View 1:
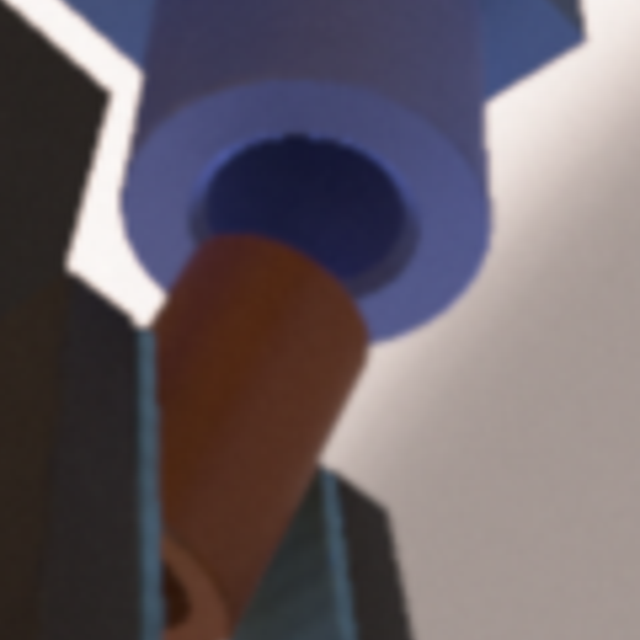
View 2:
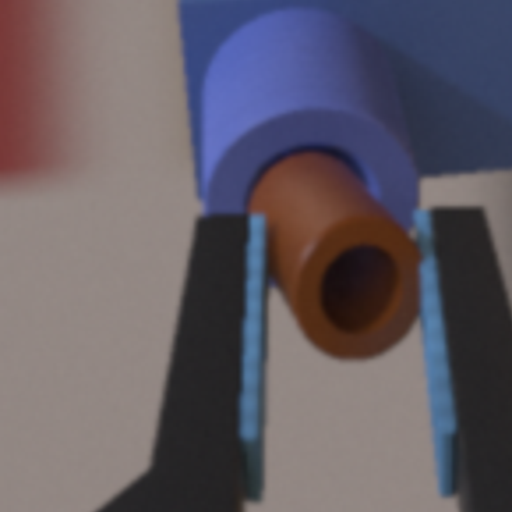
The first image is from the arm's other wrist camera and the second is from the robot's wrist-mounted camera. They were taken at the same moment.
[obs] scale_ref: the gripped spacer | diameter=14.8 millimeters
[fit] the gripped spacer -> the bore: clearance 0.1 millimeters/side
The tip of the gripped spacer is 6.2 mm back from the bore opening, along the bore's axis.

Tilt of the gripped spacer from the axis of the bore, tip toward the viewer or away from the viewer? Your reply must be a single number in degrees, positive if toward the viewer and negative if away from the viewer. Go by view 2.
-18
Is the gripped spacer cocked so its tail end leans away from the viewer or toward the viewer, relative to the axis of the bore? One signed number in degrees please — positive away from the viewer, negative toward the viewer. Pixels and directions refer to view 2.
-18
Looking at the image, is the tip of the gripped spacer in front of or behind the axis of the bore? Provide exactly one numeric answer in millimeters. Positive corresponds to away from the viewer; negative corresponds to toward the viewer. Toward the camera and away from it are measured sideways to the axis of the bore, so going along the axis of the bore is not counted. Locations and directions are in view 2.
-3.1
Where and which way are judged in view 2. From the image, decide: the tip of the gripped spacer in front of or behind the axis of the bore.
in front
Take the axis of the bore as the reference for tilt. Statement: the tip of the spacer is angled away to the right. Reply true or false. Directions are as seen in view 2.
false
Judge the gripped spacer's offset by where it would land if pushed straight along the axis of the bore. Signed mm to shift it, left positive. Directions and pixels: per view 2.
-0.8 mm
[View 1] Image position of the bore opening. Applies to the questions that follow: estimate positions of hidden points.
[303, 222]
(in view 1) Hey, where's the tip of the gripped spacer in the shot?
[276, 312]
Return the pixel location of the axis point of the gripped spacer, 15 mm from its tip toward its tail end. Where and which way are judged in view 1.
[181, 480]
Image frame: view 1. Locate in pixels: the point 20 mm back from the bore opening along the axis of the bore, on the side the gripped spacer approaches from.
[287, 447]
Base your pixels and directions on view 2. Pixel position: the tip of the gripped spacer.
[307, 215]
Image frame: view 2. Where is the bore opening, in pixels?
[312, 202]
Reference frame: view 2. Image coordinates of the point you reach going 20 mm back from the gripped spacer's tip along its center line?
[354, 279]
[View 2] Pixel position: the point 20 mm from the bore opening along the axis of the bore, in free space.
[327, 320]
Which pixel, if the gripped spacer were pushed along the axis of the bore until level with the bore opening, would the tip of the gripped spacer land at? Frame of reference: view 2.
[303, 182]
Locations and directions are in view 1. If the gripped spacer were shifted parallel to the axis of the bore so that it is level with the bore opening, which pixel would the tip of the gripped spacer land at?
[281, 248]
